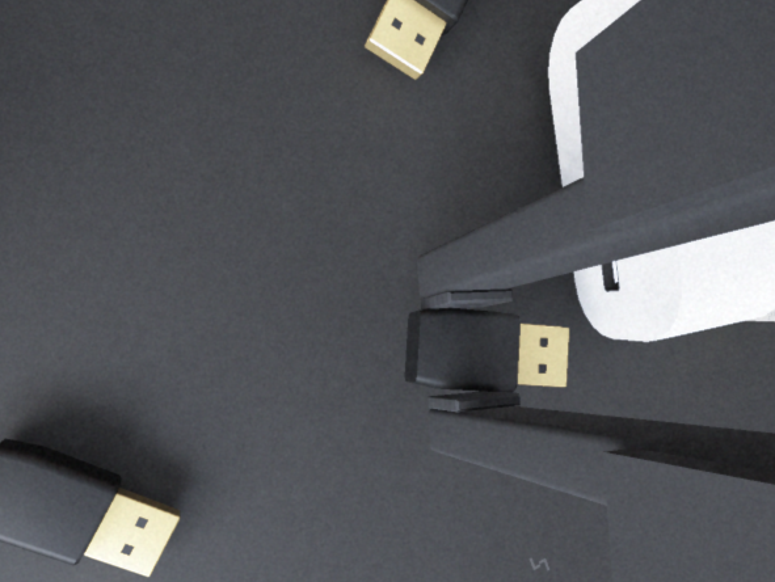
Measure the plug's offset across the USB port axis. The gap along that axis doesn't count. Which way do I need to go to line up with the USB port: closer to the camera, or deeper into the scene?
Closer to the camera.
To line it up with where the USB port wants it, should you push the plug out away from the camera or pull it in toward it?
Pull in
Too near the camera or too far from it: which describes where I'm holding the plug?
Too far from it.
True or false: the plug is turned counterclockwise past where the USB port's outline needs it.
True
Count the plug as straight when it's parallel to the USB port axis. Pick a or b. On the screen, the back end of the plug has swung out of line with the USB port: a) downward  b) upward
b
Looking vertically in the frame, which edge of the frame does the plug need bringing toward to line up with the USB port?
The top edge
